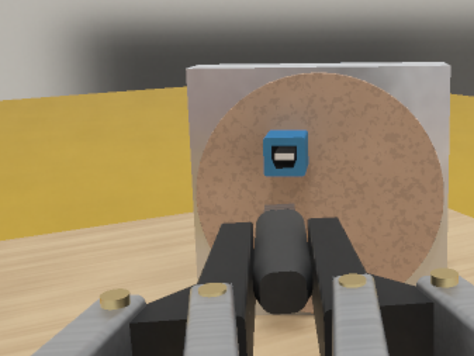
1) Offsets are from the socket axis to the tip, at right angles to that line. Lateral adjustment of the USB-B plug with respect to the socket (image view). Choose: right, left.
Left
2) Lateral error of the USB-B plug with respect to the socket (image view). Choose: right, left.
Right
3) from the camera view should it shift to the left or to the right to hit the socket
to the left
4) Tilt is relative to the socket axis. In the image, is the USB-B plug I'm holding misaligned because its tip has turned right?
No
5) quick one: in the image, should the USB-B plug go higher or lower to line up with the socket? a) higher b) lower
a
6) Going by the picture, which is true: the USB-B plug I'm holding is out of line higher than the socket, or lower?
lower
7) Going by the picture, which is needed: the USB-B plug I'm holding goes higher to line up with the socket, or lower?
higher
